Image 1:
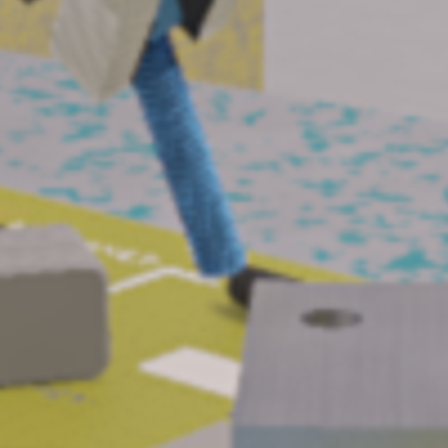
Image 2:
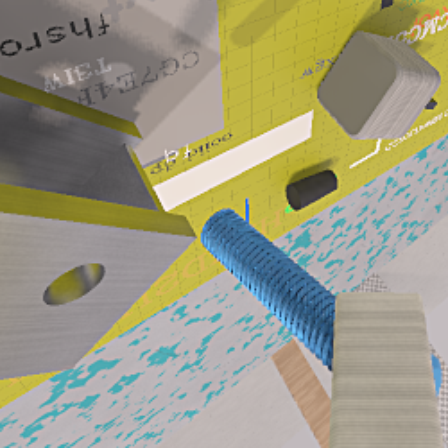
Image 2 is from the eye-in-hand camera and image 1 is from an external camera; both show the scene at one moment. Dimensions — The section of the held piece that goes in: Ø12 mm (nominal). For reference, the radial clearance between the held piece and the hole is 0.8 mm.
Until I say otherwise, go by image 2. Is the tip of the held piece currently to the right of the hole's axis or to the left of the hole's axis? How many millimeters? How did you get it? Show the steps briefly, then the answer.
Tip at [218, 227], hole at [75, 284]
Gap along the axis ≈ 3.2 mm
Pushed straight in, it lands at [213, 218]
Its miss has a component of 152.7 px to the right
Scale that way ≈ 4.42 px/mm
Offset = 152.7 / 4.42 = 34.5 mm
So: Right, 34.5 mm
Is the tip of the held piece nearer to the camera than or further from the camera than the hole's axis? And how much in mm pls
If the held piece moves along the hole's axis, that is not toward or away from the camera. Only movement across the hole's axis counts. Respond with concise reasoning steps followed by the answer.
Image 2: tip at [218, 227], hole at [75, 284]
Image 1: tip at [223, 267], hole at [330, 318]
Let g be the gap along the axis, d the offset away from image 2's camera, and s the offset to the right in image 2
s ≈ 34.5 mm
In image 2 it looks 4.3 mm out along the axis: 0.87 g + 0.5 d - 0.06 s = 4.3
In image 1 it looks -24.3 mm across the axis (right is positive): 0.56 d - 0.83 s = -24.3
Solving: g = 2.9 mm, d = 7.7 mm
So: Further, 7.7 mm
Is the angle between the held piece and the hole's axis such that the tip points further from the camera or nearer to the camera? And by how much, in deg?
Further, 15°
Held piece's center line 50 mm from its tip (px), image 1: [152, 64]
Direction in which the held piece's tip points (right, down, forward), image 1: [0.30, 0.81, 0.50]
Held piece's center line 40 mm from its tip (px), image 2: [316, 317]
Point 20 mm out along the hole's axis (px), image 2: [102, 361]
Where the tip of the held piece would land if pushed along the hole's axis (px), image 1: [223, 281]
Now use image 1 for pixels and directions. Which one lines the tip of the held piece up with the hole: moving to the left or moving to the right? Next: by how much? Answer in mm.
Right, 23.8 mm
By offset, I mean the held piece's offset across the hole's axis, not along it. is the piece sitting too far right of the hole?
no
